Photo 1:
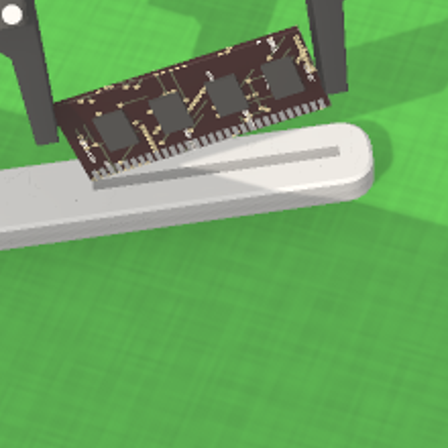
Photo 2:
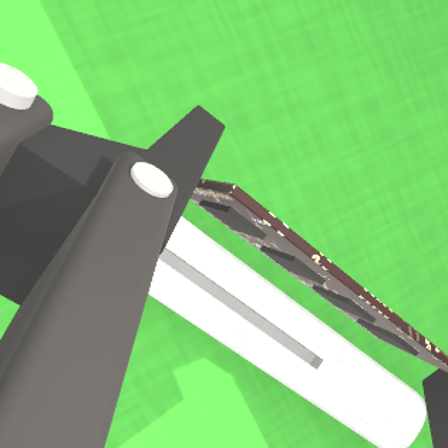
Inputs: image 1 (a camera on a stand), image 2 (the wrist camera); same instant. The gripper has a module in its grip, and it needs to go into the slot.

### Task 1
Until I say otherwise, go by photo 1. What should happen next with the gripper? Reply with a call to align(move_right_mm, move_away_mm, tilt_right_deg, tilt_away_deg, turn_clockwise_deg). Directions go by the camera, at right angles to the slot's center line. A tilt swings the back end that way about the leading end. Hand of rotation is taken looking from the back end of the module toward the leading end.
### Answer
align(0.5, 11.5, 12, -1, 3)
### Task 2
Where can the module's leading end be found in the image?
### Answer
(210, 142)
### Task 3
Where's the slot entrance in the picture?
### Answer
(216, 168)
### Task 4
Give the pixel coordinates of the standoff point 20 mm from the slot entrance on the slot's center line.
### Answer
(209, 120)
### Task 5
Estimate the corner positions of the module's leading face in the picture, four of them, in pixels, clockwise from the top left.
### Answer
(94, 175), (326, 102), (327, 107), (95, 180)
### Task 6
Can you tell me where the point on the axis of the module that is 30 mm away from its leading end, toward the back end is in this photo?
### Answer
(173, 68)
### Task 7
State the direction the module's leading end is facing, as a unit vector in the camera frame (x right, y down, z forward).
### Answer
[0.25, 0.55, 0.80]
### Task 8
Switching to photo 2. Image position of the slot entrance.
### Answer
(226, 298)
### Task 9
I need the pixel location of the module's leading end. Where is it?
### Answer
(288, 267)
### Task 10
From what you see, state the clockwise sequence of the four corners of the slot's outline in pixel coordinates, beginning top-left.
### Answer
(119, 214), (323, 359), (317, 369), (110, 225)
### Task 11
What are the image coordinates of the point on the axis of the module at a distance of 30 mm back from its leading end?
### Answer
(372, 301)
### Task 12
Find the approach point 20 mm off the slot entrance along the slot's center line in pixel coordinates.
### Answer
(247, 307)
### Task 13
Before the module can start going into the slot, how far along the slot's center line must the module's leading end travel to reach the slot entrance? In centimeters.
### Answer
2.6 cm
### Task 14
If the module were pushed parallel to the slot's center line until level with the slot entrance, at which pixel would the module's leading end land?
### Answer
(254, 262)
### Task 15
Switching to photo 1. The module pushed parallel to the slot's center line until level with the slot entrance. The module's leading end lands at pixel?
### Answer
(219, 204)
